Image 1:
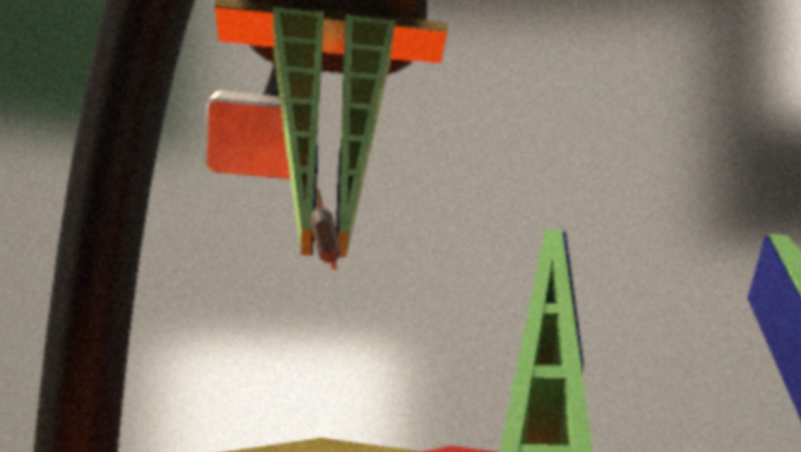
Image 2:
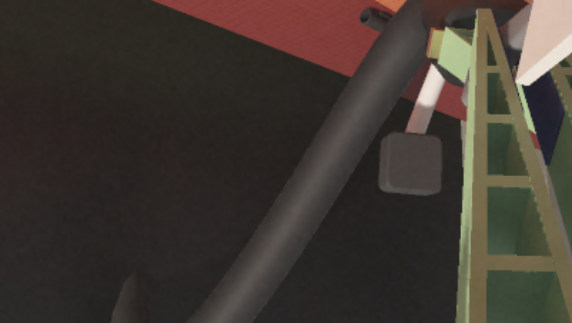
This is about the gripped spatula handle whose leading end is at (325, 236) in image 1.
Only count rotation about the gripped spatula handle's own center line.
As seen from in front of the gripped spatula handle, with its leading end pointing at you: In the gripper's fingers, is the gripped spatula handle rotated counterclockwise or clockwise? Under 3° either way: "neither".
counterclockwise
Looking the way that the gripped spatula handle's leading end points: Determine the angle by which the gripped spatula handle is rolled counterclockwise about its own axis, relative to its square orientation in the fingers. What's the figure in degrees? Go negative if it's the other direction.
-16
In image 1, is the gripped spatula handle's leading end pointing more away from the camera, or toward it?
toward
